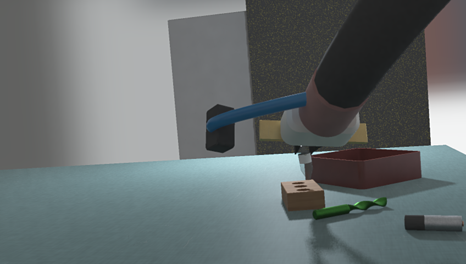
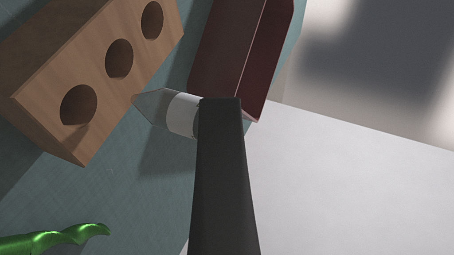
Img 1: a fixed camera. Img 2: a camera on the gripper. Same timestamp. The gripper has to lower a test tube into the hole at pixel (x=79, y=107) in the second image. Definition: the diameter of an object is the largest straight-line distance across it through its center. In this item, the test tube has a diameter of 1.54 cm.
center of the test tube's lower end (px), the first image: (308, 179)
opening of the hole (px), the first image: (303, 189)
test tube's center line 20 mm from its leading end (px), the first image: (305, 164)
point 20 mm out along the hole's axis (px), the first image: (302, 173)
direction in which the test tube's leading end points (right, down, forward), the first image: [0.20, 0.97, 0.11]
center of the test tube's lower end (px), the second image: (133, 99)
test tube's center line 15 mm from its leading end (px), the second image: (163, 107)
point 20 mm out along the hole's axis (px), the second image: (125, 123)
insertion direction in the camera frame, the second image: [-0.91, -0.29, 0.28]
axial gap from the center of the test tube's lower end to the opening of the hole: 9.2 mm
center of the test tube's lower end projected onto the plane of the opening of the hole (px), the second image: (115, 93)
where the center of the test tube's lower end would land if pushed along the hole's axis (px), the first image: (309, 187)
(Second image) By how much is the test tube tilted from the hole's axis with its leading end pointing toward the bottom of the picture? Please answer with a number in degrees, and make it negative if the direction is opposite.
+1
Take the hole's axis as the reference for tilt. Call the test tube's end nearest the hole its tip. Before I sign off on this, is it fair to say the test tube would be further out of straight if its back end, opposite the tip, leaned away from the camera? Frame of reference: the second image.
No
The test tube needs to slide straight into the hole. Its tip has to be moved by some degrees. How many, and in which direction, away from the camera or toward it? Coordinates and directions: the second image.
7 degrees, toward the camera.
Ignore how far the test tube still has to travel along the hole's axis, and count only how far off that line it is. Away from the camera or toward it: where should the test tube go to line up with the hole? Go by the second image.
Toward it
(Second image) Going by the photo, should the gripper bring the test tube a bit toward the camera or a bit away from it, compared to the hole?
A bit toward the camera, 16.0 mm.
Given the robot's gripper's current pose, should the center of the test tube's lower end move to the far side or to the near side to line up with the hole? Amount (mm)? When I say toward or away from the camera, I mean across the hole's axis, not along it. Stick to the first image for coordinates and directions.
17.0 mm to the near side
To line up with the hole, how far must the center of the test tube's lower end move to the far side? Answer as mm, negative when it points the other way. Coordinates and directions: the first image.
-17.0
